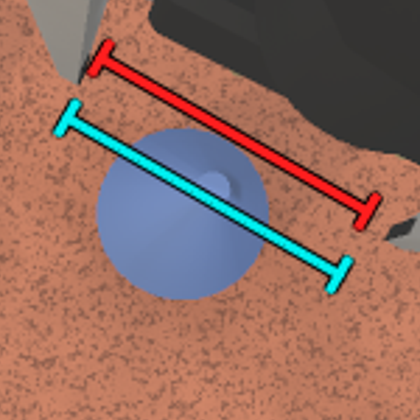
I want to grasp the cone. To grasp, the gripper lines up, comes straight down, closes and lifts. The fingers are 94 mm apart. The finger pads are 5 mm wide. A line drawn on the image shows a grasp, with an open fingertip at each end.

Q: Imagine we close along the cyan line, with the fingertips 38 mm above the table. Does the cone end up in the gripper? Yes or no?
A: Yes
